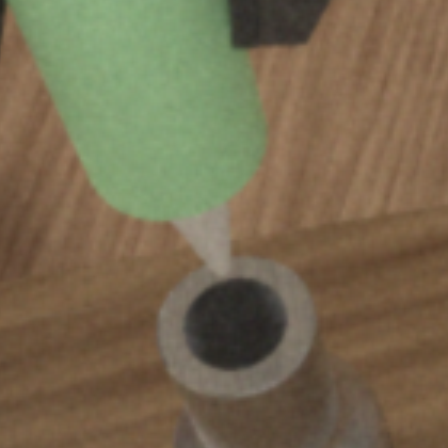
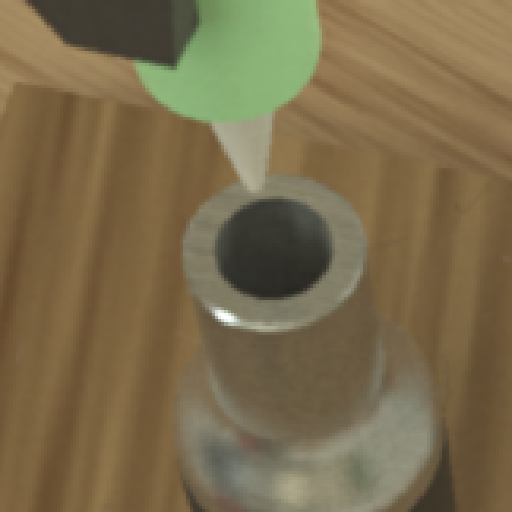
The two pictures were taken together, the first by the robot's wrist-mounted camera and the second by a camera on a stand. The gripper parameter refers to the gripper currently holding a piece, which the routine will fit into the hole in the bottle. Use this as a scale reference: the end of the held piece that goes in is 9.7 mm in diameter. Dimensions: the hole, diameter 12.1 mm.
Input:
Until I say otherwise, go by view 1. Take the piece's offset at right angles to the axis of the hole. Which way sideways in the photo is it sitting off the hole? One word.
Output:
right
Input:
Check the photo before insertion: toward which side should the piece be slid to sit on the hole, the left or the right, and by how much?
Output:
The left, 0.7 mm
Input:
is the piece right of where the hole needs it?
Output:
yes
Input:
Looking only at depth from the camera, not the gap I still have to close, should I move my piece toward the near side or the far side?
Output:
Toward the near side.
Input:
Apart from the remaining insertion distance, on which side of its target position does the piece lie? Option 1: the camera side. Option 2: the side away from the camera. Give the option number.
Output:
2
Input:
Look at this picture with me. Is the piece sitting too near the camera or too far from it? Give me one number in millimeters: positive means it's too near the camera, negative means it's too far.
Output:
-0.7 mm
